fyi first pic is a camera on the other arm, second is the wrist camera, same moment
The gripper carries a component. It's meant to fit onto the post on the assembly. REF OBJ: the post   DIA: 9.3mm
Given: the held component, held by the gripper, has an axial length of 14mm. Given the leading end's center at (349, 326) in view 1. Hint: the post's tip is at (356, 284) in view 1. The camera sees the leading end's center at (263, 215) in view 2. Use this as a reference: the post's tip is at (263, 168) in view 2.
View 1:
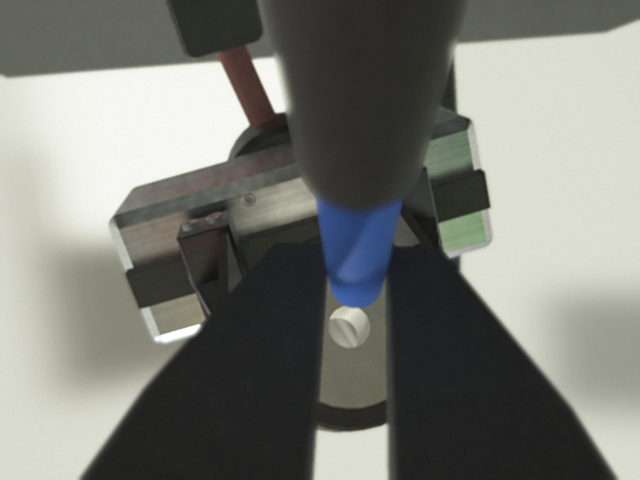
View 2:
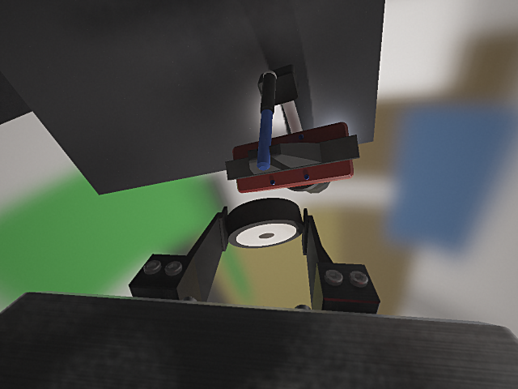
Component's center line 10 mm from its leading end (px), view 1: (341, 334)
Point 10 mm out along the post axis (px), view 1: (355, 296)
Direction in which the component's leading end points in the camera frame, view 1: [0.15, -0.32, -0.93]
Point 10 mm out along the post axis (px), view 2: (262, 180)
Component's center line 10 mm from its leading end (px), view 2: (265, 229)
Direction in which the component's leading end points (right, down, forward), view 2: [-0.14, -0.86, 0.49]
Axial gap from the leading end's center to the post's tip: 34.4 mm
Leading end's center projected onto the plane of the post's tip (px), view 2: (266, 169)
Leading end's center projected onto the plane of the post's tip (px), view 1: (348, 297)

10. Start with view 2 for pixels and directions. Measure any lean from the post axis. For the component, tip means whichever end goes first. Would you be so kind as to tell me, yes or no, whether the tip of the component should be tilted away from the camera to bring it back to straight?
No

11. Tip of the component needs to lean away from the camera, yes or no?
No

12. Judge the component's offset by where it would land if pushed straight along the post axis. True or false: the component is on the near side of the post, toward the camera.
False

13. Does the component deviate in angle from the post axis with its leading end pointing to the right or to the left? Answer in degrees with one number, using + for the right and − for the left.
-12

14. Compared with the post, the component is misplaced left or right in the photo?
Right

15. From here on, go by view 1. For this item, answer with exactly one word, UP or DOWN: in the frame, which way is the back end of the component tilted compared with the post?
DOWN

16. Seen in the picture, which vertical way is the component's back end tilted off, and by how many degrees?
Down, 2°
